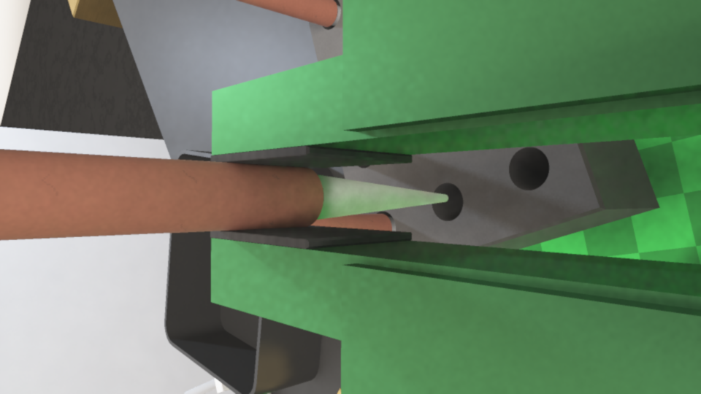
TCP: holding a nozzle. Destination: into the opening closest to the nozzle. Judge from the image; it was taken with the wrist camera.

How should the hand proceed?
Shift the nozzle 9.6 mm toward the top of the picture. Then slide it straight in.
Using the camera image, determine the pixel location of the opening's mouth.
(528, 168)
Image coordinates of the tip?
(445, 198)
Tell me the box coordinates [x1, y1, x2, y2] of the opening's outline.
[508, 146, 549, 190]
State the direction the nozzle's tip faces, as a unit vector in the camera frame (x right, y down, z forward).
[0.70, 0.01, 0.71]
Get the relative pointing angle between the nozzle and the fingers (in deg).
88
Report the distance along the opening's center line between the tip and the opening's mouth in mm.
43.7 mm
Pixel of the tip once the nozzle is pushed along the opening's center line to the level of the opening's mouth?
(526, 198)
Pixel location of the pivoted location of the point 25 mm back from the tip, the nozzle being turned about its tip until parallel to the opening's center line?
(380, 198)
